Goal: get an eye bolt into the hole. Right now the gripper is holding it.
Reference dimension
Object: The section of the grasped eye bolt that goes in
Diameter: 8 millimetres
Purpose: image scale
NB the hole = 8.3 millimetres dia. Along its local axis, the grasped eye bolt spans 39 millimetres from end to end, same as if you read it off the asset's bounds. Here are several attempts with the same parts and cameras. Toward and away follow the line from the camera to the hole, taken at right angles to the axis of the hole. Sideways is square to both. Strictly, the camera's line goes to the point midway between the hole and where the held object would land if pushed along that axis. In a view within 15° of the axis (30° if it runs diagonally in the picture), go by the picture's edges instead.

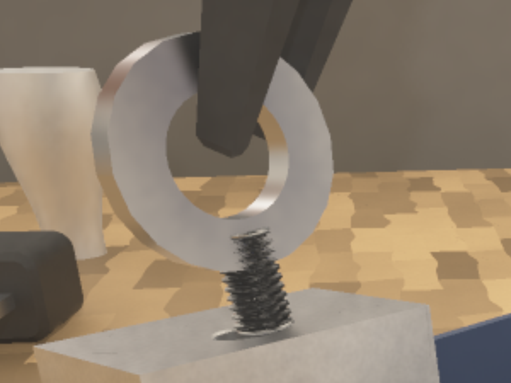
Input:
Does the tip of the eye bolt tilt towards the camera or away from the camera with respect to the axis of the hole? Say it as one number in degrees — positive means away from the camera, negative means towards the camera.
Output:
1.7

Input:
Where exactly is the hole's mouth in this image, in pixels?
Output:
[244, 332]

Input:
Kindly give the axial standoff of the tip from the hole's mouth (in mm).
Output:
0.4

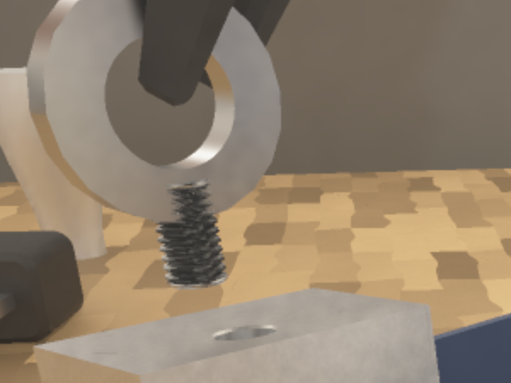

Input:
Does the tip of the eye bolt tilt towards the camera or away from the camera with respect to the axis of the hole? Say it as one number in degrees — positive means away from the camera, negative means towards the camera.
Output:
5.4

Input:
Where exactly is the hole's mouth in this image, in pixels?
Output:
[244, 332]

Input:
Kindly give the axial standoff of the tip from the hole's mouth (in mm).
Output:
7.5

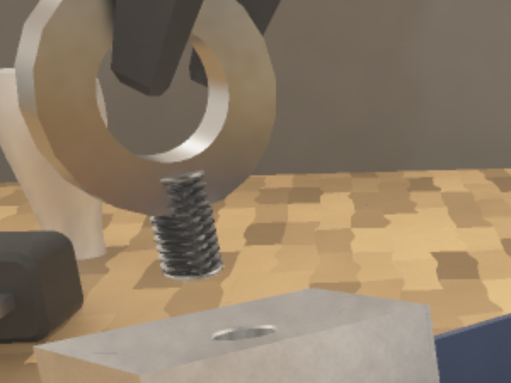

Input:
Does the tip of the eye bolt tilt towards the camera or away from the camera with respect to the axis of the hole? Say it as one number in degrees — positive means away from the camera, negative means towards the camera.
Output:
11.7

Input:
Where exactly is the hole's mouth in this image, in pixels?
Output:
[244, 332]

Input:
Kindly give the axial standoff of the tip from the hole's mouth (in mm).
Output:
9.2

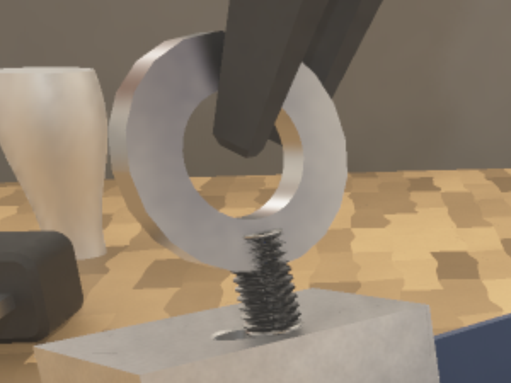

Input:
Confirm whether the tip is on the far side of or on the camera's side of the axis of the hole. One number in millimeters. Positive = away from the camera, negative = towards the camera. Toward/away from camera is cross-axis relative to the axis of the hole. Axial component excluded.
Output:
-2.2

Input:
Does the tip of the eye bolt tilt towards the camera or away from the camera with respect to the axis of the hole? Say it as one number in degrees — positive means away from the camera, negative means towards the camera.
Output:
1.5

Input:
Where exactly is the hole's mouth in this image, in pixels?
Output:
[244, 332]

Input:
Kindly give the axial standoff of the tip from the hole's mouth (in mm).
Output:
0.3

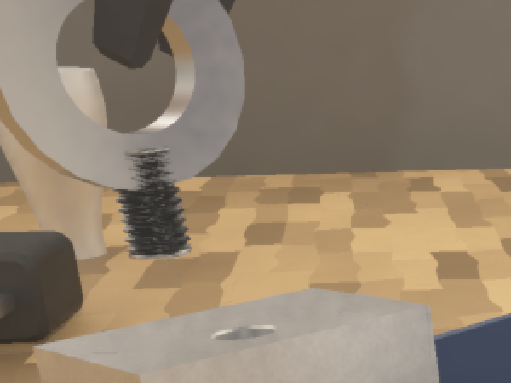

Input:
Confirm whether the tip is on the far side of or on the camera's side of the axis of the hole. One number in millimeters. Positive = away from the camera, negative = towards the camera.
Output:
-0.9

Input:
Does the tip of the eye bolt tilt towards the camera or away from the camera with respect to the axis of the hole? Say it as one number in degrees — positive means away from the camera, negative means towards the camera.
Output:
2.5

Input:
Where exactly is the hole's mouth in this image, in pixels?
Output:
[244, 332]

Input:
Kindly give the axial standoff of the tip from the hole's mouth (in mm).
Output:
12.1
